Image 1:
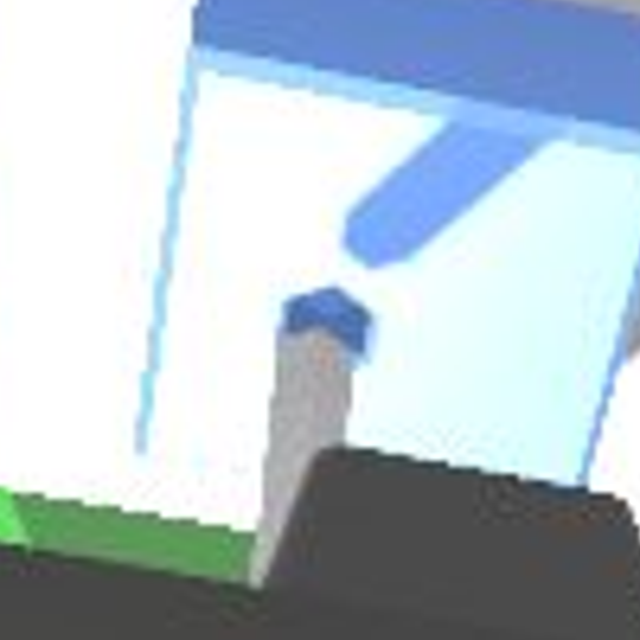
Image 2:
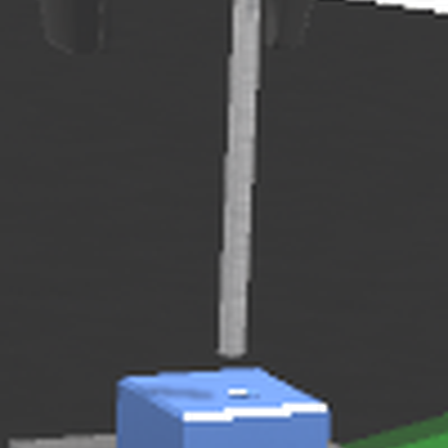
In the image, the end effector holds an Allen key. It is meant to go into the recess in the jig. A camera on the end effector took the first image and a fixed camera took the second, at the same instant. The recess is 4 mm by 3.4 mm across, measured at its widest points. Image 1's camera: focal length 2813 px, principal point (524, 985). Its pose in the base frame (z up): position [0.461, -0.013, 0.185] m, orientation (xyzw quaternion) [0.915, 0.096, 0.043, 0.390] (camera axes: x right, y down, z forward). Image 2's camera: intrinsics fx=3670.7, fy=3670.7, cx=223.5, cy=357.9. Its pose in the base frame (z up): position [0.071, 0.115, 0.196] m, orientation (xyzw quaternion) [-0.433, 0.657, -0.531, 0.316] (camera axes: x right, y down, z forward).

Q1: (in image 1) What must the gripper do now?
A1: Shift the Allen key 2.2 mm away from the camera. Then push it straight in.
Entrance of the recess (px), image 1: (327, 332)
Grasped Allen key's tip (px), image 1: (313, 361)
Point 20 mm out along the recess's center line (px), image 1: (303, 635)
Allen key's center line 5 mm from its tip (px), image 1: (307, 434)
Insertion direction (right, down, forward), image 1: [0.00, -0.72, 0.69]
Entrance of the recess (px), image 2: (242, 394)
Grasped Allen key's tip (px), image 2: (231, 353)
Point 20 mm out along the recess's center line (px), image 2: (249, 237)
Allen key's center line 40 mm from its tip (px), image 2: (246, 31)
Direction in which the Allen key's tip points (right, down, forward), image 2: [-0.04, 0.97, 0.24]
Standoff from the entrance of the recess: 5.5 mm
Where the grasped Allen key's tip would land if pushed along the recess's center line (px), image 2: (229, 397)
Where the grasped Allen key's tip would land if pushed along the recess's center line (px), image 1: (319, 285)
